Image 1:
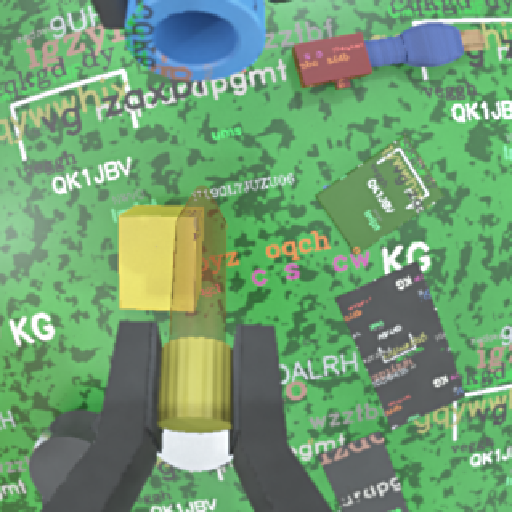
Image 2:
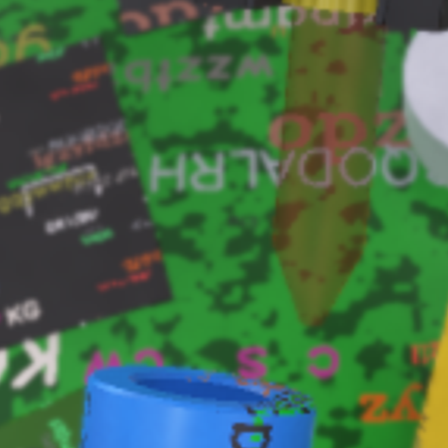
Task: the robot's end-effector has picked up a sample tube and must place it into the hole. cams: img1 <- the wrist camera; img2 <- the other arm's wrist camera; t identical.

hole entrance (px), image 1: (194, 41)
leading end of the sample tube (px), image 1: (202, 188)
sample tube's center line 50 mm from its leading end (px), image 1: (194, 423)
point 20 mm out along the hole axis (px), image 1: (188, 156)
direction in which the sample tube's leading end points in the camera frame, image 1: [0.02, -0.95, 0.31]
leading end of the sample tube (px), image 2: (310, 322)
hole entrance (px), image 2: (203, 386)
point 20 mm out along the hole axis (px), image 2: (233, 158)
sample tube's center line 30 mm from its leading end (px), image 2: (335, 65)
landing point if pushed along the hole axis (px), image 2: (307, 344)
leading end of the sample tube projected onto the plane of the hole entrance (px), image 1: (202, 178)
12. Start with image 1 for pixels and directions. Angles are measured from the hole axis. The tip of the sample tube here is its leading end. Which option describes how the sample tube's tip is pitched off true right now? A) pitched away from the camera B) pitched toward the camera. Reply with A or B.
A
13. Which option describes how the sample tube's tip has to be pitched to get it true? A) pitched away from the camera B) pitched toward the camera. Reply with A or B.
B
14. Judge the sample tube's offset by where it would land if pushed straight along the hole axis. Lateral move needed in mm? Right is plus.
-2 mm
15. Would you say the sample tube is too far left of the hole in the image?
No
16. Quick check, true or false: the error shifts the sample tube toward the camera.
False
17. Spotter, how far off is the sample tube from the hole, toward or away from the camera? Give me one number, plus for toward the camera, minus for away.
-43 mm
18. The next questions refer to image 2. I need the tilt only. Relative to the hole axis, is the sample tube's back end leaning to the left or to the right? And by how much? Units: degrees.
left, 3°
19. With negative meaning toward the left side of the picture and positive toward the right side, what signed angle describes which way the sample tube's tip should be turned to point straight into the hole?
-3°
